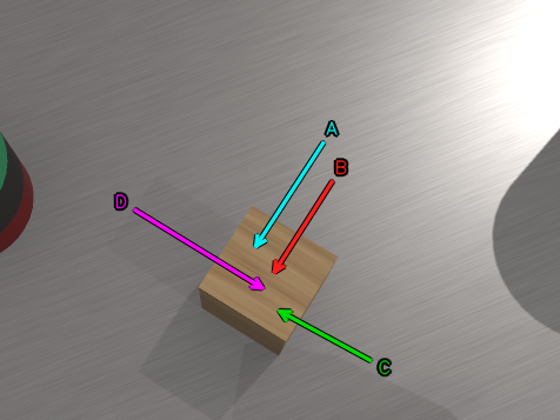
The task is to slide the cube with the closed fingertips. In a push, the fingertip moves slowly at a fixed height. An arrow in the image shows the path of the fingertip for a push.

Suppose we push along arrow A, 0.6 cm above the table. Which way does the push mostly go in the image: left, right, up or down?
down

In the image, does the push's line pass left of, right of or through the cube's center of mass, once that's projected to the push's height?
Left of it

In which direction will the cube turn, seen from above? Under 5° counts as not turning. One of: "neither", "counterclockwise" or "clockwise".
counterclockwise
